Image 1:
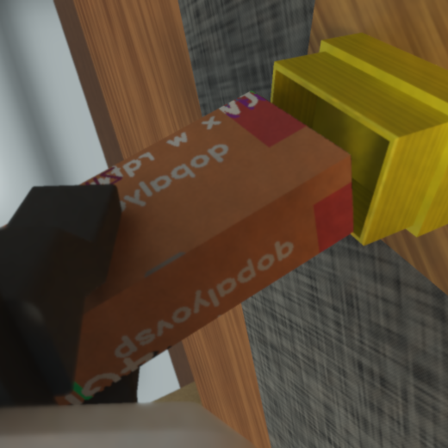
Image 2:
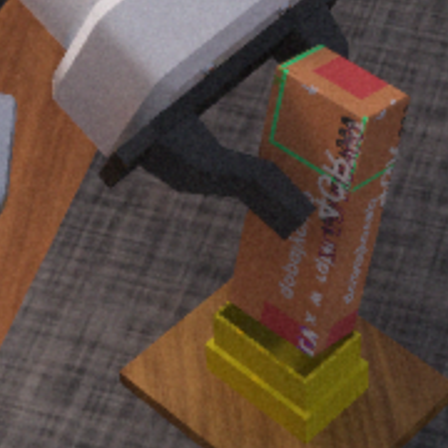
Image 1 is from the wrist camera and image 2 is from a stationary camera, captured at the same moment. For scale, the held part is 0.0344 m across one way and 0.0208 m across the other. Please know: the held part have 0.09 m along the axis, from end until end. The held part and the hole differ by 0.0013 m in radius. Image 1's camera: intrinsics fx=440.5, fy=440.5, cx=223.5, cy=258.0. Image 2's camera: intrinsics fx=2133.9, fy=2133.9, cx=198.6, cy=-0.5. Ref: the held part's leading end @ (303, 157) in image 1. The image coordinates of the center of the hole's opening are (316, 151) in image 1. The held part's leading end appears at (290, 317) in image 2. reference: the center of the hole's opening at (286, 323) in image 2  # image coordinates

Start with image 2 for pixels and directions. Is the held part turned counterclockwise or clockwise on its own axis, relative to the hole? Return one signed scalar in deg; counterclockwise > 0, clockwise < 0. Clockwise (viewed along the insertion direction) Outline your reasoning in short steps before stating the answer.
Across its leading end, its midline runs from (250, 290) to (330, 344)
Matched to the hole, that would run from (252, 289) to (329, 345)
So it's rolled about 2° counterclockwise
So: 2
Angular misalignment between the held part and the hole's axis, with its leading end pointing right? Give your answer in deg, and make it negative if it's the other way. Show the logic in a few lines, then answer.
Leading end at (290, 317)
50 mm back along its center line: (318, 189)
If it were straight, that would be at (289, 210)
The difference has a component of 30.4 px right
At about 3.35 px/mm, that's 30.4 / 3.35 = 9.1 mm
Its rear end leans asin(9.1 / 50) = 10° that way, so its leading end points left
So: -10
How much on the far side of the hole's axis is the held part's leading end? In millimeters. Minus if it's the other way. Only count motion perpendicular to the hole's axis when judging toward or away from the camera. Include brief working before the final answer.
Image 2: leading end at (290, 317), hole at (286, 323)
Image 1: leading end at (303, 157), hole at (316, 151)
Let g be the gap along the axis, d the offset away from image 2's camera, and s the offset to the right in image 2
s ≈ 1.3 mm
In image 2 it looks 2.0 mm out along the axis: 0.62 g + 0.78 d = 2.0
In image 1 it looks 3.0 mm out along the axis: 0.81 g - 0.06 d + 0.59 s = 3.0
Solving: g = 2.8 mm, d = 0.4 mm
So: 0.4
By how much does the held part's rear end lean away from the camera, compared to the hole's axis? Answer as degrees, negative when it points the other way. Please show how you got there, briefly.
If it were straight, the held part would be seen about 39° from end-on
It's seen about 51° from end-on
Its rear end leans 51 - 39 = 12° away from the camera, so its leading end points towards the camera
So: 12
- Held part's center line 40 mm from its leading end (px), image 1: (147, 248)
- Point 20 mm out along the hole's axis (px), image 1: (239, 174)
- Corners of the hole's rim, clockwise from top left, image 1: (275, 69), (390, 141), (359, 238), (267, 157)
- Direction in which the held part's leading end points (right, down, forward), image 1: [0.84, -0.51, 0.16]
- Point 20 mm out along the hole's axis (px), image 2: (285, 282)
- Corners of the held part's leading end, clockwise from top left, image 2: (231, 302), (269, 278), (349, 331), (311, 357)
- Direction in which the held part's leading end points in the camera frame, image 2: [-0.15, 0.85, 0.51]
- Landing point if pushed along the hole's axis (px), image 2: (290, 322)
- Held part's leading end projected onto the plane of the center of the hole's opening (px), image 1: (313, 153)
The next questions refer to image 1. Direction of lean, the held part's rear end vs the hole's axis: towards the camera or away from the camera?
Away
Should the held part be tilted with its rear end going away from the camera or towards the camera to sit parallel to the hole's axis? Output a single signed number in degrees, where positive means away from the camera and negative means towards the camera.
-10
